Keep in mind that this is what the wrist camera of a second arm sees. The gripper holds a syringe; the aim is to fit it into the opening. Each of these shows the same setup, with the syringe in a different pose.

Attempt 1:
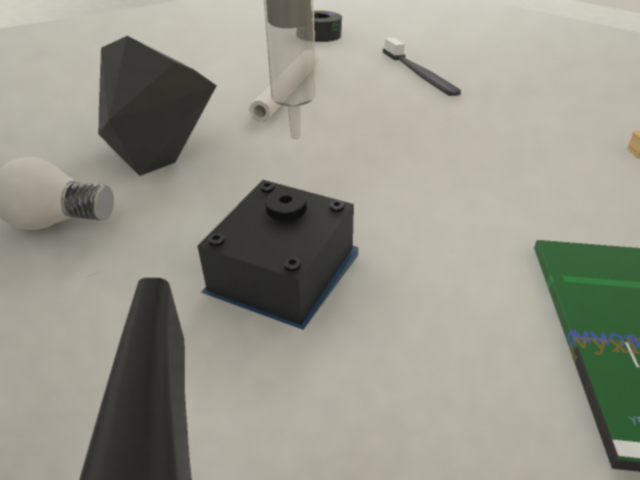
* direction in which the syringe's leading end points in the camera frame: [0.01, 0.71, 0.70]

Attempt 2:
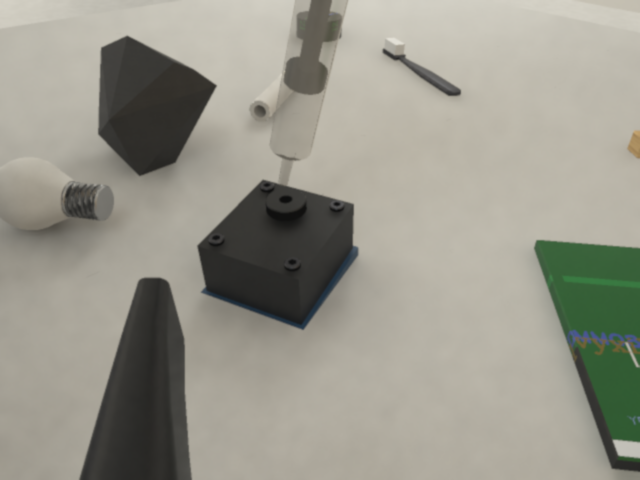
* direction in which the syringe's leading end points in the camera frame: [-0.21, 0.68, 0.70]

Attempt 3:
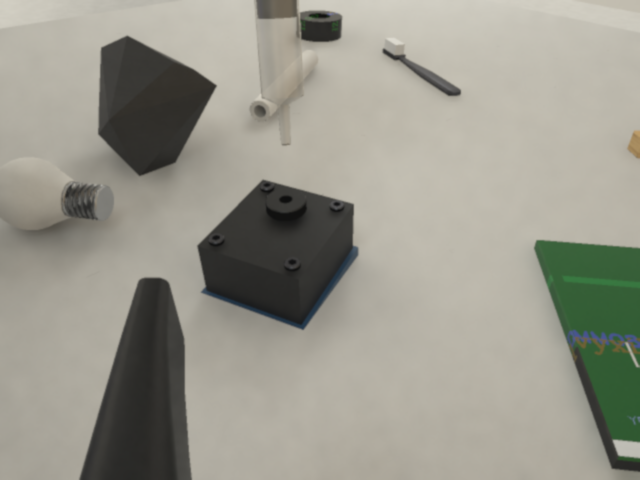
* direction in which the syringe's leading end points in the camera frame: [0.05, 0.95, 0.32]

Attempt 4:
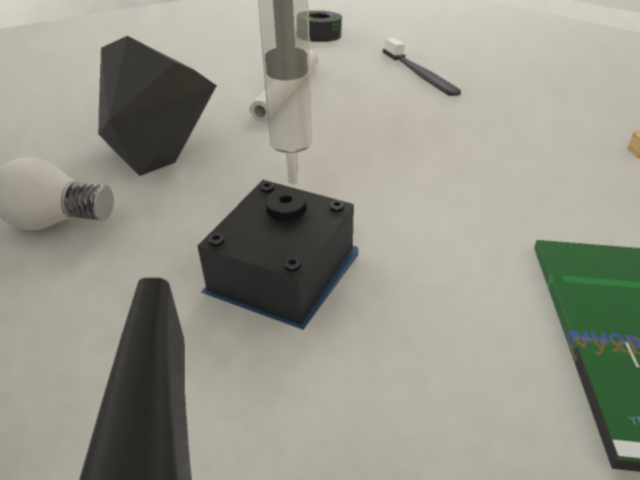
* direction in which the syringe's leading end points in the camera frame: [0.02, 0.76, 0.64]

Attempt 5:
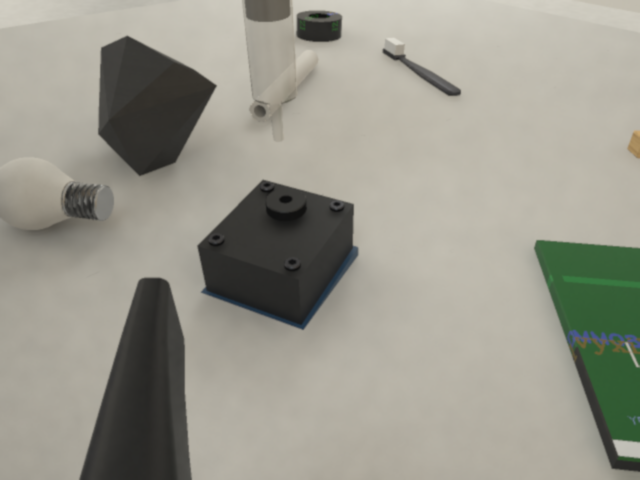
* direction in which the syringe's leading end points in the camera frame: [0.02, 0.77, 0.64]

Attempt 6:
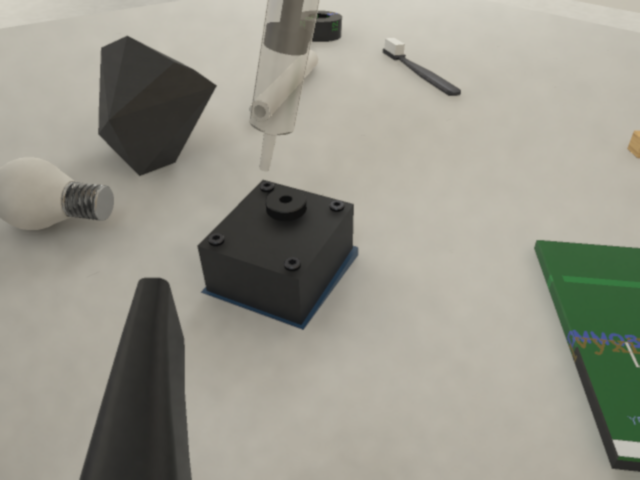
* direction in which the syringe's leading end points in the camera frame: [-0.21, 0.80, 0.56]

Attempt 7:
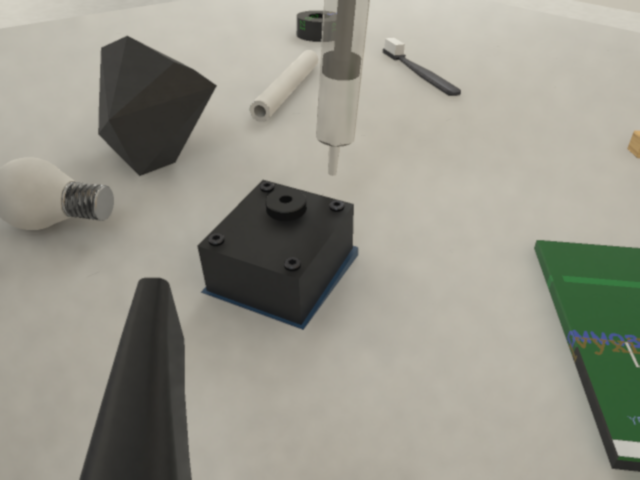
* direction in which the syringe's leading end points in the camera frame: [-0.06, 0.76, 0.64]

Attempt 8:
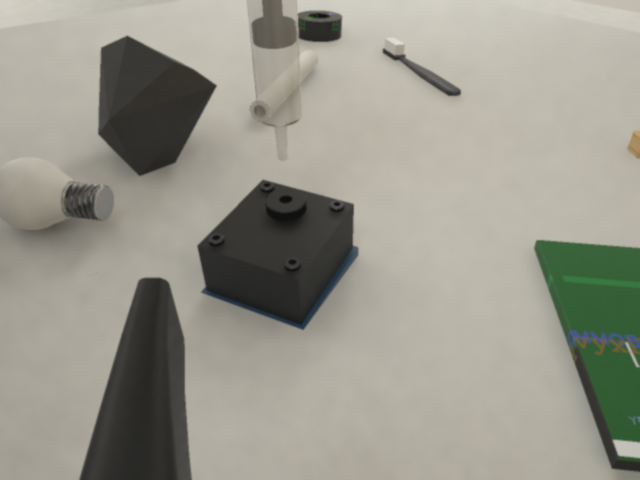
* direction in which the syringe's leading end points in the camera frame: [0.02, 0.76, 0.64]
